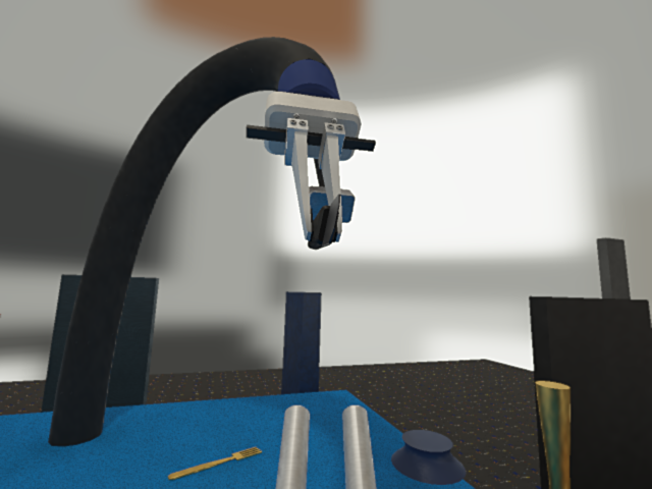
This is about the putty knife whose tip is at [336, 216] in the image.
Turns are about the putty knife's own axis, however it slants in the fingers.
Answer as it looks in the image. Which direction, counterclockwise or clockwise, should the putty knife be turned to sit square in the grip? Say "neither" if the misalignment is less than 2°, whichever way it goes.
Counterclockwise
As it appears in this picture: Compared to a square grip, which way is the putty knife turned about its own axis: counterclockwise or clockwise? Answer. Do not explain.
Clockwise
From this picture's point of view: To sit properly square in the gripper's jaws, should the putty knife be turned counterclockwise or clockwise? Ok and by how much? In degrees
Counterclockwise, 9°
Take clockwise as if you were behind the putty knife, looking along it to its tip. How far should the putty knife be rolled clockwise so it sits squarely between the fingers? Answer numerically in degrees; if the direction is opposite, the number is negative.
9
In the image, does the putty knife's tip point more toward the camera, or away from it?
Toward
